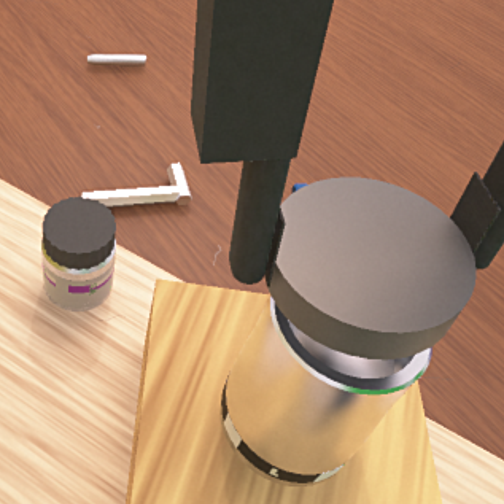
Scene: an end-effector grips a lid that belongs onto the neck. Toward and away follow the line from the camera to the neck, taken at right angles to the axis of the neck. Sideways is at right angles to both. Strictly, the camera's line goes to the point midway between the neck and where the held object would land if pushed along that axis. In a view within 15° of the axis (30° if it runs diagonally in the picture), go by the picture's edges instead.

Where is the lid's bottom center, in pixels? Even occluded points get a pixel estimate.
(357, 276)

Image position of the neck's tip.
(351, 316)

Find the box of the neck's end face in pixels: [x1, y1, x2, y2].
[274, 253, 430, 390]

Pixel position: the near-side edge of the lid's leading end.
(315, 341)

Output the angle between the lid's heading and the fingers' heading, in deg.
0.0 degrees

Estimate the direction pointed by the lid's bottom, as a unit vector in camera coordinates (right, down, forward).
[0.02, 0.68, 0.73]

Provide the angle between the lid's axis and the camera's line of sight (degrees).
40.0 degrees

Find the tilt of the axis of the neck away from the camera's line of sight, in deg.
38.5 degrees

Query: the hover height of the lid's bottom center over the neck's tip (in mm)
15 mm

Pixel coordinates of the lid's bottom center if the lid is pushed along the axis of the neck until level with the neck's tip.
(337, 308)

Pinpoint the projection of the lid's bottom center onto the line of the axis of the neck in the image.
(372, 284)

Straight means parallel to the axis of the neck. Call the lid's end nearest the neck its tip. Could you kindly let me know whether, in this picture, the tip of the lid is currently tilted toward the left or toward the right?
The tip is tilted toward the right.
